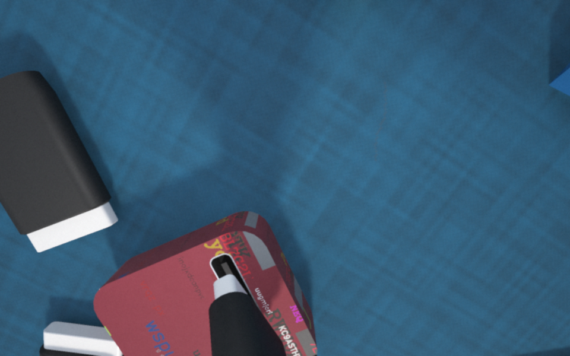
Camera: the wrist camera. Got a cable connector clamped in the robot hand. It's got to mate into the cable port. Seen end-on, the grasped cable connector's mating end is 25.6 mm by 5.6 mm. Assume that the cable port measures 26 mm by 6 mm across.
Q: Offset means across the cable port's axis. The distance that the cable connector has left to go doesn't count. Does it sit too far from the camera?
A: No.
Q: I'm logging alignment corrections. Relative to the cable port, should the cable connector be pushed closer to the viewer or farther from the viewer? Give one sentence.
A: It should be pushed farther from the viewer.
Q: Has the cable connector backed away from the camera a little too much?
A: No
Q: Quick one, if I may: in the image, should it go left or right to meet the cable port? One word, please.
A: left
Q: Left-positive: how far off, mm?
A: -2.1 mm
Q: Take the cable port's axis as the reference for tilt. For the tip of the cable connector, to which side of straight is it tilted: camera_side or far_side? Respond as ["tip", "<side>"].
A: ["tip", "camera_side"]
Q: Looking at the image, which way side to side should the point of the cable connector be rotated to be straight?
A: Right
